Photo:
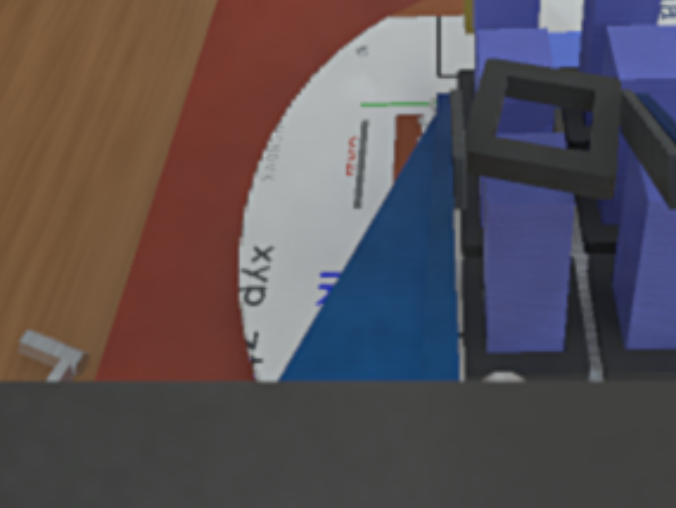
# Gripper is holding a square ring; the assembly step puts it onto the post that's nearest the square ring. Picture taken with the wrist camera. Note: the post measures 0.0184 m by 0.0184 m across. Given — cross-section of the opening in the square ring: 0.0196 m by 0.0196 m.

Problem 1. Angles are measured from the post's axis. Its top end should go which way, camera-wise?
Toward the camera.
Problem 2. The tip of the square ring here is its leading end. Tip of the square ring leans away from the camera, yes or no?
No
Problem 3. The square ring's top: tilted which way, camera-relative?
Away from the camera.
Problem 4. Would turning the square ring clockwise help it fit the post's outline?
No.
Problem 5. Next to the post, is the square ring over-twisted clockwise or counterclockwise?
clockwise
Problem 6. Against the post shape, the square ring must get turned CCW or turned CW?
CCW
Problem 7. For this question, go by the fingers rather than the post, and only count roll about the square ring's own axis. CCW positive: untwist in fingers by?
+13°
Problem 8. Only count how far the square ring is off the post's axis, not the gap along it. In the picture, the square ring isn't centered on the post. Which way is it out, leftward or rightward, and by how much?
Rightward, 3.3 mm
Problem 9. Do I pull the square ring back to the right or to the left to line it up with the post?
left
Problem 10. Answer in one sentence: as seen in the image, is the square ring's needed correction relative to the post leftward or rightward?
Its needed correction is leftward.
